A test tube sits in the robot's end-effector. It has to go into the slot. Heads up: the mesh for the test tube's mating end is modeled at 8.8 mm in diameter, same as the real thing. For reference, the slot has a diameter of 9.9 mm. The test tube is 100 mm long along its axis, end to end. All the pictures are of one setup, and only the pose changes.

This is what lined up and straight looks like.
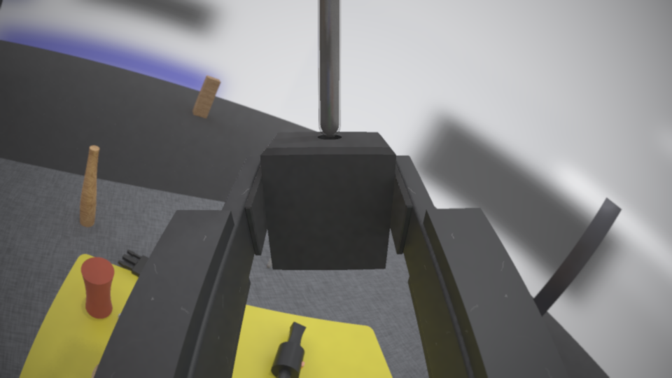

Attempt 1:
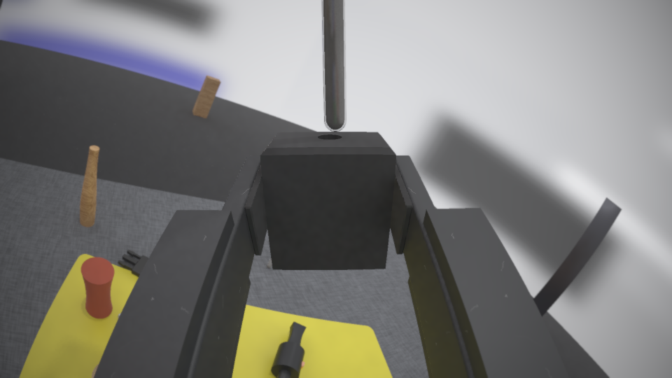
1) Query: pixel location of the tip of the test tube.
(335, 131)

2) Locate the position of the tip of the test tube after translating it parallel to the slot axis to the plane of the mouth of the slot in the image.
(335, 137)
